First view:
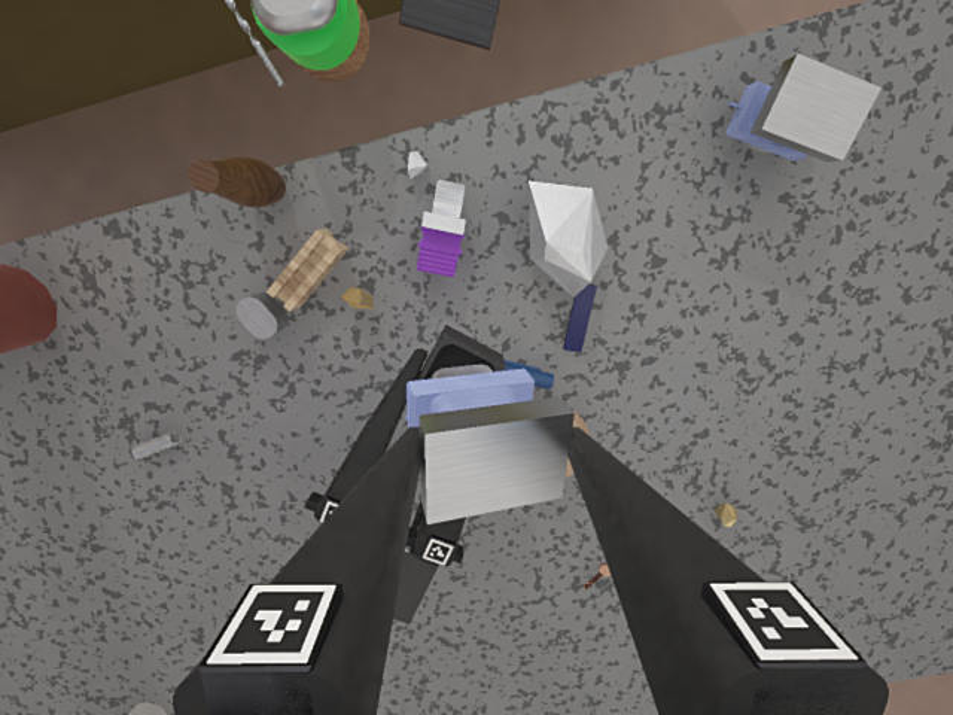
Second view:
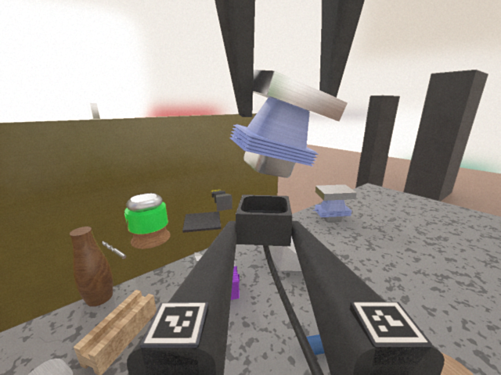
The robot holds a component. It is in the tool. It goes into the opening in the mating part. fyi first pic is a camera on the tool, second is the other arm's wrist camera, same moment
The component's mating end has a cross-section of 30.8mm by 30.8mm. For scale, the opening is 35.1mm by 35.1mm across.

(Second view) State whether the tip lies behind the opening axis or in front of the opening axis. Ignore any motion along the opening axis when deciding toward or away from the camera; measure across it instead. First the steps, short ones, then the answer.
The second view: tip at (265, 168), opening at (264, 203)
The first view: tip at (461, 392), opening at (458, 379)
Let g be the gap along the axis, d the offset away from the second view's camera, and s the offset to the right in the second view
s ≈ 0.7 mm
In the second view it looks 26.9 mm out along the axis: 0.93 g + 0.37 d = 26.9
In the first view it looks 6.1 mm out along the axis: 0.33 g - 0.87 d + 0.36 s = 6.1
Solving: g = 27.5 mm, d = 3.7 mm
=> Behind
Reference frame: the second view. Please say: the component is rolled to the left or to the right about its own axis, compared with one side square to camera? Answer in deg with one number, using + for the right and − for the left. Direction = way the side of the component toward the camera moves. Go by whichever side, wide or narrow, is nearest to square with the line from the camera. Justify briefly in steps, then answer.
Across its tip, its midline runs from (248, 164) to (281, 171)
Square to the camera, that would run from (247, 161) to (284, 174)
So it's rolled about 32° to the right
=> +32
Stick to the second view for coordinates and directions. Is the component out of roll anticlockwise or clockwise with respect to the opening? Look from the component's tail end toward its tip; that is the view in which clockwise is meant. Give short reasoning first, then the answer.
Across its tip, its midline runs from (248, 164) to (281, 171)
Matched to the opening, that would run from (247, 162) to (284, 174)
So it's rolled about 29° anticlockwise
=> Anticlockwise
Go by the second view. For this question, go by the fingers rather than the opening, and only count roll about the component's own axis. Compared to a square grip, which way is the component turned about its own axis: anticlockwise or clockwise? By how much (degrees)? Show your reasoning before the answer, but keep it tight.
Across its tip, its midline runs from (248, 164) to (281, 171)
Square in the fingers, that would run from (249, 165) to (281, 171)
So it's rolled about 1° clockwise
=> 1° clockwise
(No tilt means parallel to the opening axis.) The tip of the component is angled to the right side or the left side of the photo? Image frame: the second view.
It is angled to the left side.
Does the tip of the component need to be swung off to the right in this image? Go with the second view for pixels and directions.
Yes.
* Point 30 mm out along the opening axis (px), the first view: (456, 399)
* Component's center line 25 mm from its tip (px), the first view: (474, 419)
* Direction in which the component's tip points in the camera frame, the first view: [-0.28, -0.43, 0.86]
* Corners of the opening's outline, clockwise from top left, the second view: (244, 195), (286, 196), (288, 213), (239, 212)
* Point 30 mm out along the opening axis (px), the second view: (265, 166)
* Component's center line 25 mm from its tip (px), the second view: (277, 136)
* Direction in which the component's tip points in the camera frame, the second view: [-0.31, 0.89, 0.34]
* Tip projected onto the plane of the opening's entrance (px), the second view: (265, 202)
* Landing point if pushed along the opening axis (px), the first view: (462, 375)
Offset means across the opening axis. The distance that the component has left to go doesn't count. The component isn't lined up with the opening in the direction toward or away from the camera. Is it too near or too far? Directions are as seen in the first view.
Too near
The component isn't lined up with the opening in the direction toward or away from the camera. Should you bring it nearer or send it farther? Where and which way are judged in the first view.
Farther
